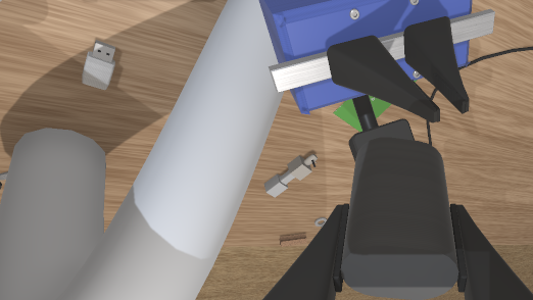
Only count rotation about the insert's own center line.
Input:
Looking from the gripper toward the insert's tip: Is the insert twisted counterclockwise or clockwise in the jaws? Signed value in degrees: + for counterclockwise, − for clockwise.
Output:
-9
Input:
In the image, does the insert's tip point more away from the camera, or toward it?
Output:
Away
